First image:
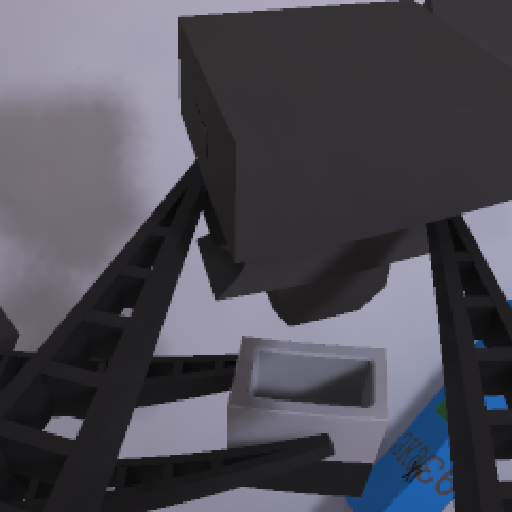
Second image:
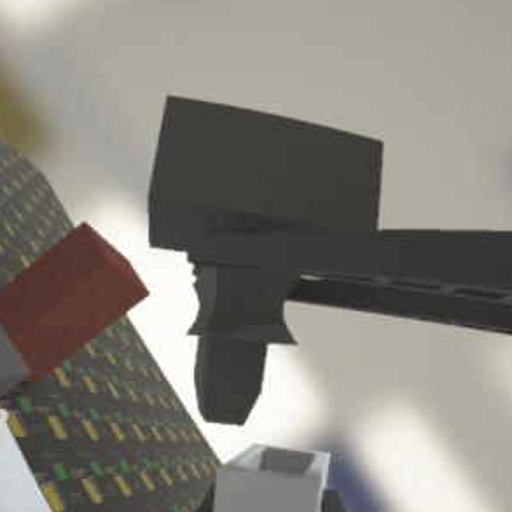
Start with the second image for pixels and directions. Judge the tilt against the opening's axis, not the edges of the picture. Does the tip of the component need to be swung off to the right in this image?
Yes.
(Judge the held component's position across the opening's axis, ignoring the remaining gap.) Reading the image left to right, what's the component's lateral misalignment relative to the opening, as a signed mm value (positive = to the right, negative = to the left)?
-17.2 mm
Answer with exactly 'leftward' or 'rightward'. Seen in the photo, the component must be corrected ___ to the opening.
rightward
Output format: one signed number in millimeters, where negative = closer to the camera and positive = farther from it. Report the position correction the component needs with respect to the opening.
-3.4
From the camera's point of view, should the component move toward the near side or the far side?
Toward the near side.
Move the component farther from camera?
No
